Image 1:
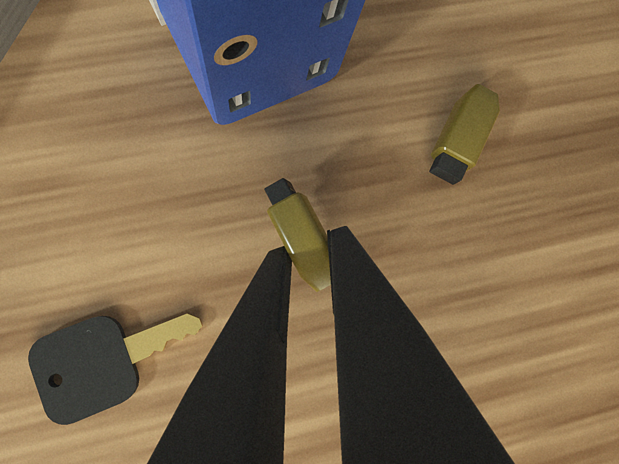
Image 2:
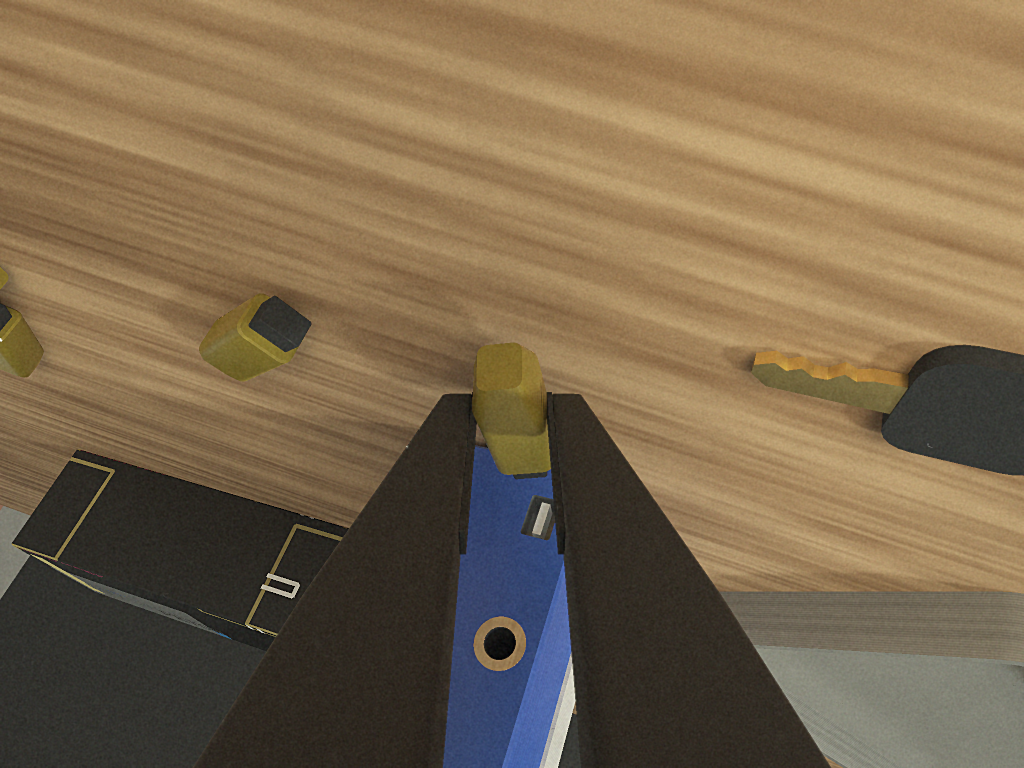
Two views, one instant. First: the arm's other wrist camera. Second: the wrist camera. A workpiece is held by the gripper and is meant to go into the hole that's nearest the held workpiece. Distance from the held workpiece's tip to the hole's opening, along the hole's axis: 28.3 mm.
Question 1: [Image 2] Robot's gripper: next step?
Twist the workpiece 18 deg clockwise, as seen from its rear end. Shift the workpiece 1 mm to the left and 1 mm nearer to the camera. Then guide it straight in.
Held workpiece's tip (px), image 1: [277, 185]
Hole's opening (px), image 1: [239, 101]
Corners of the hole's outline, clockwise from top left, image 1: [228, 99], [250, 90], [250, 104], [230, 112]
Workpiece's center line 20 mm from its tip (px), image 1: [307, 242]
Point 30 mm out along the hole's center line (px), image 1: [282, 187]
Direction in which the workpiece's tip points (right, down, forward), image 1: [-0.46, -0.88, 0.11]
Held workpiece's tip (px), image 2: [530, 456]
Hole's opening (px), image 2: [540, 517]
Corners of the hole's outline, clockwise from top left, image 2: [532, 494], [561, 501], [549, 541], [519, 533]
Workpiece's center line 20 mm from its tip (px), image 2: [513, 408]
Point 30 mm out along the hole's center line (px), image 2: [523, 457]
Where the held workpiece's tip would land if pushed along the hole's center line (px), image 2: [545, 513]
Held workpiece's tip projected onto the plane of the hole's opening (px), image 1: [237, 104]
